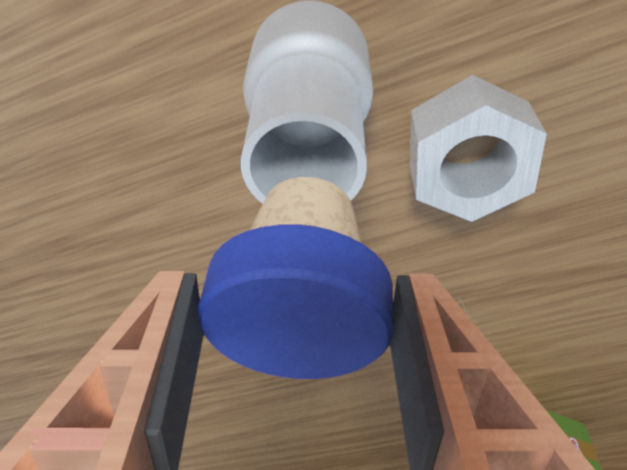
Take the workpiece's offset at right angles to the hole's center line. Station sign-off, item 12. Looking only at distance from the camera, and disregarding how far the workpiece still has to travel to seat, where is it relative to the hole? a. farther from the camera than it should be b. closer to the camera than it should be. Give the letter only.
b

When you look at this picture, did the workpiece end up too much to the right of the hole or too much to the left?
right

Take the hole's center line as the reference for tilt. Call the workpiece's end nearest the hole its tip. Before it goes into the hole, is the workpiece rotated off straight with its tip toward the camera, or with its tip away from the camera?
It's rotated with its tip toward the camera.

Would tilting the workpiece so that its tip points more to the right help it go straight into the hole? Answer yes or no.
no

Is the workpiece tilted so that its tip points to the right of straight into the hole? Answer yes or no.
yes
